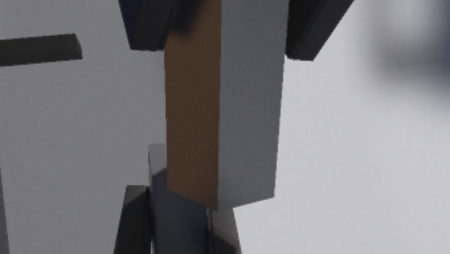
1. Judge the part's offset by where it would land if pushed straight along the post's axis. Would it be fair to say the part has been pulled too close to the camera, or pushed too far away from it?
pulled

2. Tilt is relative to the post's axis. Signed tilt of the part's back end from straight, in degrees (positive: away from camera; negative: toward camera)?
+4°

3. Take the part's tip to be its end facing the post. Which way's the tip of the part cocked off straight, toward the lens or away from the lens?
Toward

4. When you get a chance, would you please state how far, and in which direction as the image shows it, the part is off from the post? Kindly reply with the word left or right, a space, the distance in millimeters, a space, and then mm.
right 10.3 mm

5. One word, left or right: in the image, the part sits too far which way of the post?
right

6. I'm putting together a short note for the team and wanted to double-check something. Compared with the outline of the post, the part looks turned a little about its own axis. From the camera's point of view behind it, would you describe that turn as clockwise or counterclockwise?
Clockwise

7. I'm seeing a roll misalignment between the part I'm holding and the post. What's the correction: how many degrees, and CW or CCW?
16° CCW
